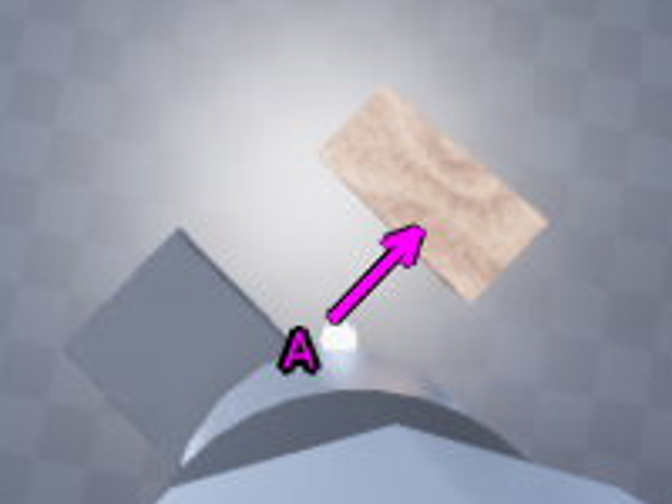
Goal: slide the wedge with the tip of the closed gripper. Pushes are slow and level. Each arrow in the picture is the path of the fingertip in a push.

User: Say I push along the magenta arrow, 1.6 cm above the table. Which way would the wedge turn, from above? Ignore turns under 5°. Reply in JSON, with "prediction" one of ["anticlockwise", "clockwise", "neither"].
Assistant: {"prediction": "neither"}
